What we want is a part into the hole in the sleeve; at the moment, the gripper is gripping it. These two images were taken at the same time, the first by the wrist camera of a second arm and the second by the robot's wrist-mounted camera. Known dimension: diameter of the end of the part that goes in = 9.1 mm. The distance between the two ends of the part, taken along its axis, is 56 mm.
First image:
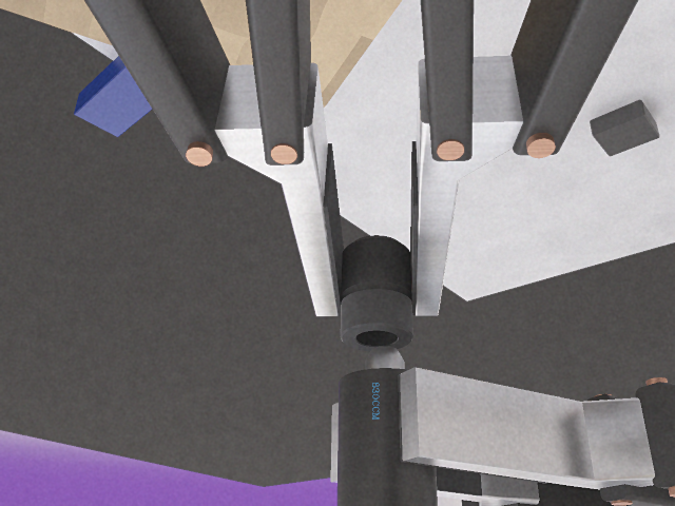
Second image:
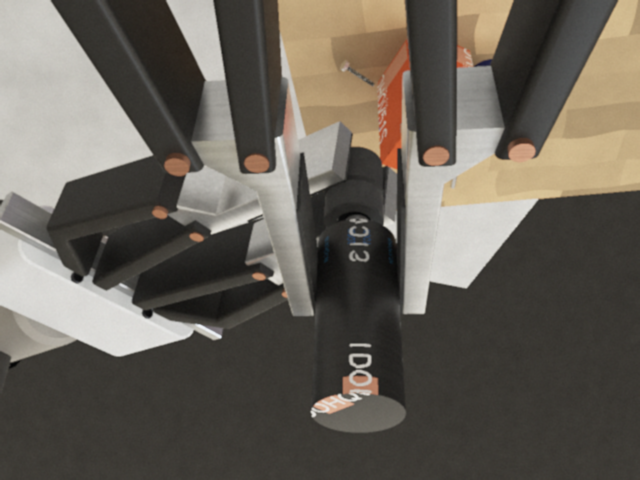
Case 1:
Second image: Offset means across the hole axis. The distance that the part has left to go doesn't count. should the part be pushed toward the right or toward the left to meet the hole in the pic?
toward the left
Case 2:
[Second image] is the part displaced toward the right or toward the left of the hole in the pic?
toward the right
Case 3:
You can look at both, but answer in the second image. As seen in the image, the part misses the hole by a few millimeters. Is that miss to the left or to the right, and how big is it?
To the right, 0.8 mm
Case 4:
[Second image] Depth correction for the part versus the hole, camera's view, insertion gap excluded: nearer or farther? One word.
farther
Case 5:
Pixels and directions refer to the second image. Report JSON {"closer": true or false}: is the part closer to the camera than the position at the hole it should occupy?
{"closer": true}
